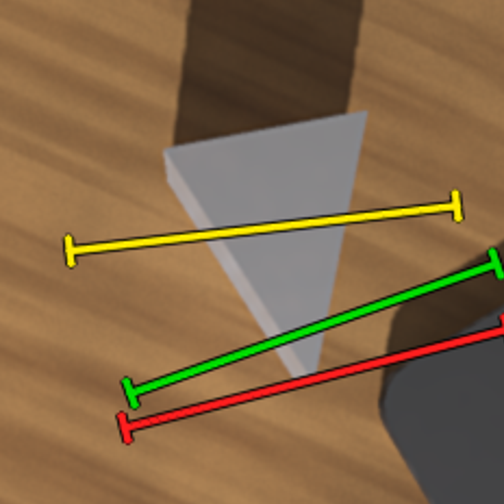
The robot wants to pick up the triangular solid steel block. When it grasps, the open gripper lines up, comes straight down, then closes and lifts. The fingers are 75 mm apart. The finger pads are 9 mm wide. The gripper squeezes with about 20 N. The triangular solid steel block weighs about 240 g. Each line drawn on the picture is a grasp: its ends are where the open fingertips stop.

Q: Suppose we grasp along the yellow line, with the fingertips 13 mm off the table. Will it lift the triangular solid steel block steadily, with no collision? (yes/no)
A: yes
